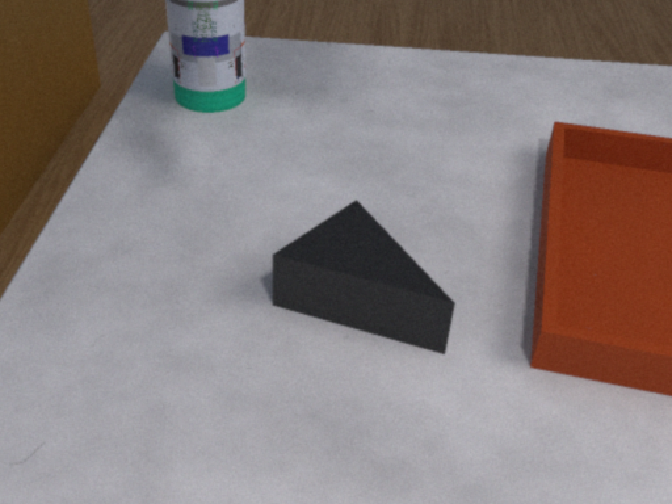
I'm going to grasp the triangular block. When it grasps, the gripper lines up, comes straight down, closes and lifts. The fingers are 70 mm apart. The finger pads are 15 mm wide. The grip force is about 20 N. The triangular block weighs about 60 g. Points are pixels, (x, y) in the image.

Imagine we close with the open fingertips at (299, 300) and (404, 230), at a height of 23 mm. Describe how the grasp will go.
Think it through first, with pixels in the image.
Way in: clear.
The fingers overlap it by 7 mm from their tips.
Width at the pads: 43 mm
Once gripped, the pads press on it about 20° from head-on.
Weight: about 60 g
Center of mass: (357, 275), 0 mm horizontally from the middle of where it's gripped
The pads can hold that.
Answer: It's held firmly, and lifts cleanly.
